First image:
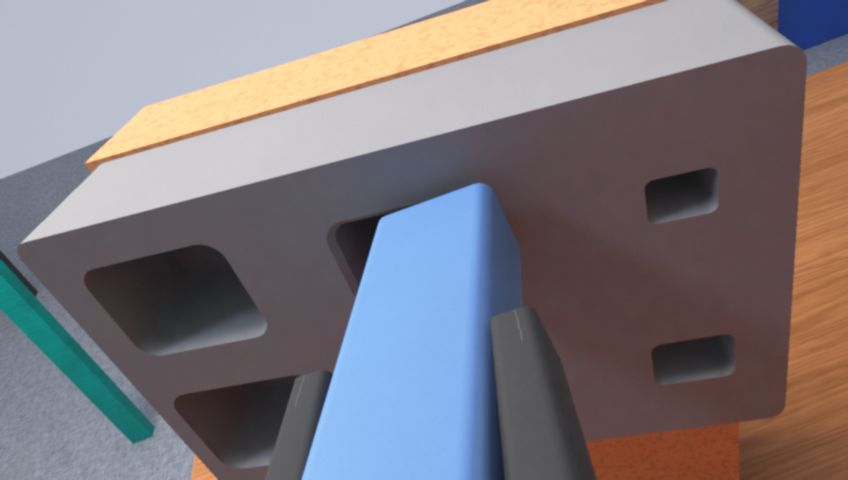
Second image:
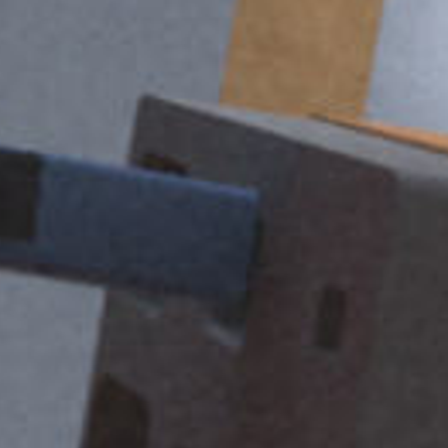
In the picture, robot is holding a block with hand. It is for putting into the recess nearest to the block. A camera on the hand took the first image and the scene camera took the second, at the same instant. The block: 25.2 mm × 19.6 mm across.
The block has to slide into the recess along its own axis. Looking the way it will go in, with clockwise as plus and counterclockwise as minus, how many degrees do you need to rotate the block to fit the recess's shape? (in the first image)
+8°
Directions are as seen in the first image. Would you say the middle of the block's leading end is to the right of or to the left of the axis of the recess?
right
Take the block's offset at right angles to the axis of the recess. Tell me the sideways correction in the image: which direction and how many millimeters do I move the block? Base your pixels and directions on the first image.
Left, 9.2 mm
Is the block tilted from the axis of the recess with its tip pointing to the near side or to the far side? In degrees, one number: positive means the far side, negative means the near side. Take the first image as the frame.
+1
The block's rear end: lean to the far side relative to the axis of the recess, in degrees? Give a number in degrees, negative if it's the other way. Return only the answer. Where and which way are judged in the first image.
-1
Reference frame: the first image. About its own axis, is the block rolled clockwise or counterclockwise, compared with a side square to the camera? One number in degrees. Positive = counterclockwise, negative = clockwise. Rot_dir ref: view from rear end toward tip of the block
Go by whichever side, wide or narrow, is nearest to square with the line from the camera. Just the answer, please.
+30
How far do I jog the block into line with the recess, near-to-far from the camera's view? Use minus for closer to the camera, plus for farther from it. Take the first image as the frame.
+9.1 mm
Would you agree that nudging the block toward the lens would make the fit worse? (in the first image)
Yes
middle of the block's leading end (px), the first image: (448, 237)
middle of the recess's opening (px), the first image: (403, 256)
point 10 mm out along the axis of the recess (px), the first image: (399, 285)
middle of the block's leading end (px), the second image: (232, 249)
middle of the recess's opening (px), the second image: (231, 272)
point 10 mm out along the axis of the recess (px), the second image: (175, 264)
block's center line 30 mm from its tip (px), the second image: (59, 219)
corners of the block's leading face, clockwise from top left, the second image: (222, 196), (261, 191), (242, 305), (203, 306)
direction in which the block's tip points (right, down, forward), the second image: [0.89, 0.19, 0.42]
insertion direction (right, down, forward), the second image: [0.88, 0.15, 0.44]
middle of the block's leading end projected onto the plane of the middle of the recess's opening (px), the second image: (254, 252)
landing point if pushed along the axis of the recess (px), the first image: (449, 226)
